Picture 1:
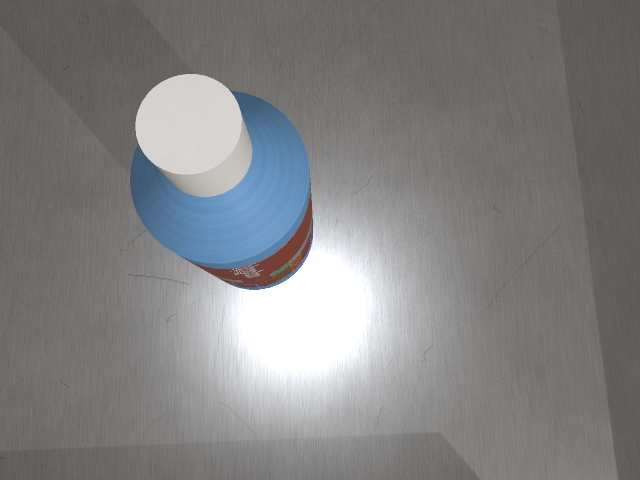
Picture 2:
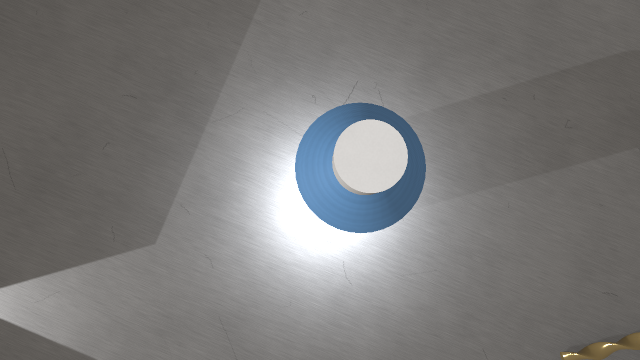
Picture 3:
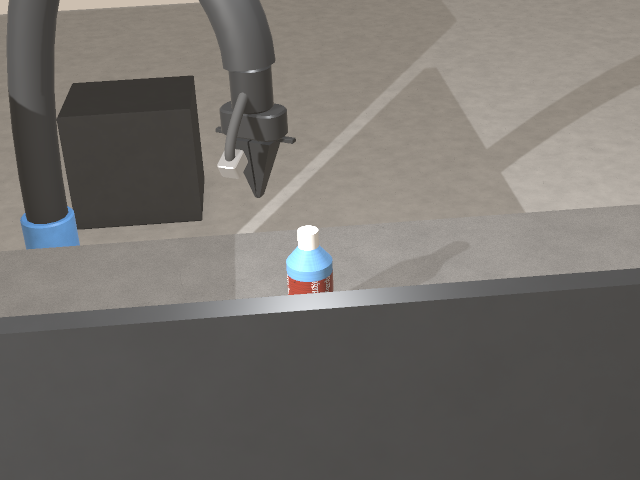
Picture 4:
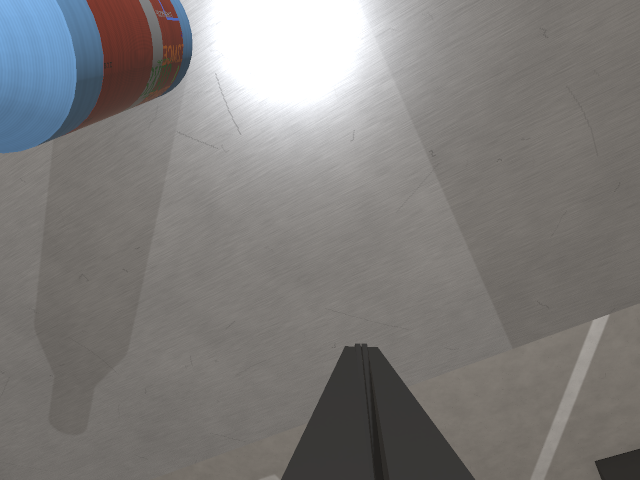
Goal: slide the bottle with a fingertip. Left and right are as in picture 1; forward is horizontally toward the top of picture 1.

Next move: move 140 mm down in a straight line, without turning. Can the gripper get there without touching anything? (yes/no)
yes
